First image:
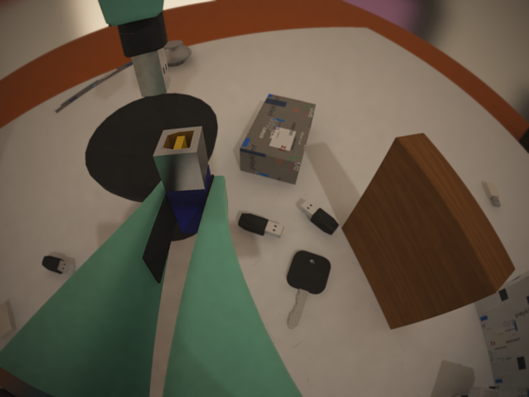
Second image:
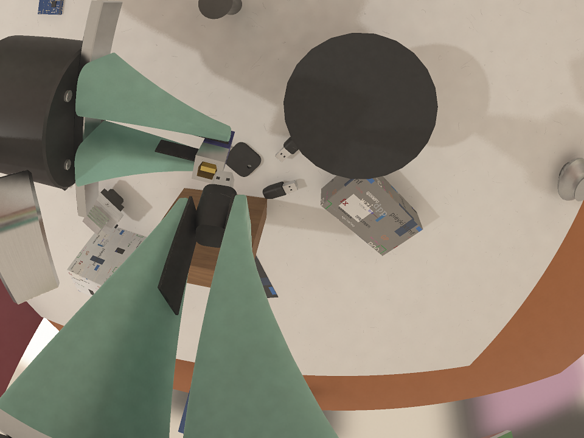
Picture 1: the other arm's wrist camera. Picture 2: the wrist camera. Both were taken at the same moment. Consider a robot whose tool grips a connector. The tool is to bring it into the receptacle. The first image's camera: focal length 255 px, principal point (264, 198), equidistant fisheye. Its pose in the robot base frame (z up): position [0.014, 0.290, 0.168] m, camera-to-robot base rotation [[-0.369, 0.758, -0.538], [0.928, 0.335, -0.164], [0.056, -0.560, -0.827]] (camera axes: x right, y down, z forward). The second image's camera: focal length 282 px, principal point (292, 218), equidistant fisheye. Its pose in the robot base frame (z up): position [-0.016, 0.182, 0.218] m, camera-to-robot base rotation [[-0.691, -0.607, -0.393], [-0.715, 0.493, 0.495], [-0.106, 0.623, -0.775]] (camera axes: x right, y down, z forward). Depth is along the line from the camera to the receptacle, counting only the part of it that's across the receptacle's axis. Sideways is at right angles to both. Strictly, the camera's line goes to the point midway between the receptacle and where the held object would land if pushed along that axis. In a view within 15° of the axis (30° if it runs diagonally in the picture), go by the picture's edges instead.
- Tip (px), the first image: (156, 90)
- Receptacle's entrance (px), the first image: (178, 140)
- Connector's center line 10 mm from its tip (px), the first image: (148, 56)
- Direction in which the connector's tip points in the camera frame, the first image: [0.03, 0.69, 0.72]
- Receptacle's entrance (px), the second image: (207, 170)
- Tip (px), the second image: (223, 179)
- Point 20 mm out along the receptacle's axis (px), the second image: (196, 198)
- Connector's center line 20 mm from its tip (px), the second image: (216, 211)
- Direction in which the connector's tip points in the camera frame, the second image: [-0.08, -0.62, 0.78]
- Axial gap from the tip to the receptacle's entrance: 12 mm
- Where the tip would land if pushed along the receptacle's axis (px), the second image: (228, 164)
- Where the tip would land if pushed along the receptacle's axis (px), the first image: (165, 127)

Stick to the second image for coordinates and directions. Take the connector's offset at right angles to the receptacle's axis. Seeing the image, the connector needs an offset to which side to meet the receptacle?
The left

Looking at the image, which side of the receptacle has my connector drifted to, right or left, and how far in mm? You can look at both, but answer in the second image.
Right, 7 mm

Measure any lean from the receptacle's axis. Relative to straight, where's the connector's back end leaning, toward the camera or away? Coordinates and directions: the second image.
It's leaning toward the camera.

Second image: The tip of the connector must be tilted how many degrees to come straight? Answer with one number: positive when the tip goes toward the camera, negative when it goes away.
+2°

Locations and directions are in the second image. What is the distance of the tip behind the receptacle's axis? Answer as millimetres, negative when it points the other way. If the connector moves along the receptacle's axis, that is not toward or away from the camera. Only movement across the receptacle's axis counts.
-6

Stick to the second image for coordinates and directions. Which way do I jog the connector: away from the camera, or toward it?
away
